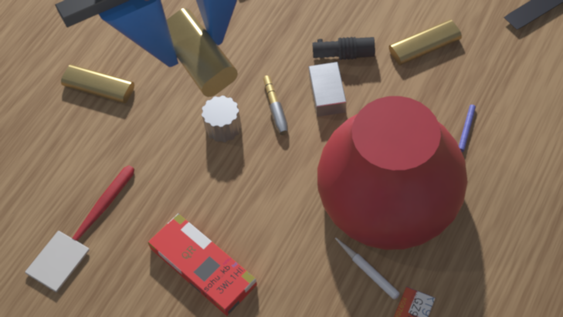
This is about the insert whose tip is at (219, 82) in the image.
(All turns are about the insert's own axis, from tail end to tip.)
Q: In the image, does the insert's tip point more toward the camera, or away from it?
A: toward
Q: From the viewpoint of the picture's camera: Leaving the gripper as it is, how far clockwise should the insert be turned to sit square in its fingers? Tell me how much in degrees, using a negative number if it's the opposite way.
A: +16
